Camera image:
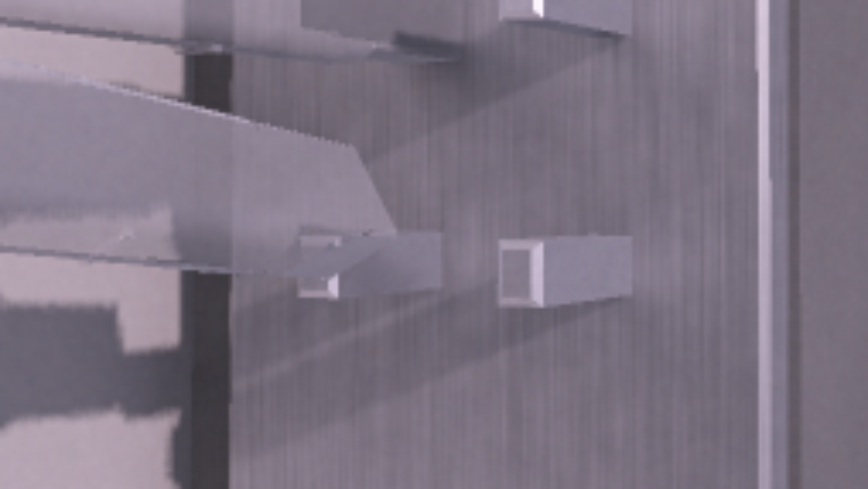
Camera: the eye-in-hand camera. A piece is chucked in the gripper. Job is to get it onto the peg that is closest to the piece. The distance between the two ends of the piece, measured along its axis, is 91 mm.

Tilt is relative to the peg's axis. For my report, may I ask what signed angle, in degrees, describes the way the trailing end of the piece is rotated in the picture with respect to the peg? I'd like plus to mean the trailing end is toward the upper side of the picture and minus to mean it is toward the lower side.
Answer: +5°

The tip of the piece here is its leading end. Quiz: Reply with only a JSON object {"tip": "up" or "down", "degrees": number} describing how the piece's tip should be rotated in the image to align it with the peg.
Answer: {"tip": "up", "degrees": 5}

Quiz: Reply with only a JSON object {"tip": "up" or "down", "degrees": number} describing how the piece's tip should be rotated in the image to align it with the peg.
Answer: {"tip": "up", "degrees": 5}

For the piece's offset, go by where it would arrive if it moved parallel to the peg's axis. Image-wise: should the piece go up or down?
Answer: Down

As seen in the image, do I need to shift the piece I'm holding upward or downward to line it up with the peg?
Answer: downward

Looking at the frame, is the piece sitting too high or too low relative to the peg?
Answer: Too high

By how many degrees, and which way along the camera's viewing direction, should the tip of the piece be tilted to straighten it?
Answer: 4° toward the camera

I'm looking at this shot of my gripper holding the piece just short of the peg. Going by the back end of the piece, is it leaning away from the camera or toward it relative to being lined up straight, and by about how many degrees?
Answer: Toward the camera, 4°

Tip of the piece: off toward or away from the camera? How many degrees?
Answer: Away, 4°

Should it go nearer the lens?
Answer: No

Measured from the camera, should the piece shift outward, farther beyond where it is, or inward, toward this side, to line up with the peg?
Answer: Outward

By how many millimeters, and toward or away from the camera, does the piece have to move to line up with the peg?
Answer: 5.2 mm away from the camera.

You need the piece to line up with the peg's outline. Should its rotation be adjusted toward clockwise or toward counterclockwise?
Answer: It should be adjusted toward clockwise.

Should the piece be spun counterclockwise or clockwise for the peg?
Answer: Clockwise

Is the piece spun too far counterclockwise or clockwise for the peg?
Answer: Counterclockwise
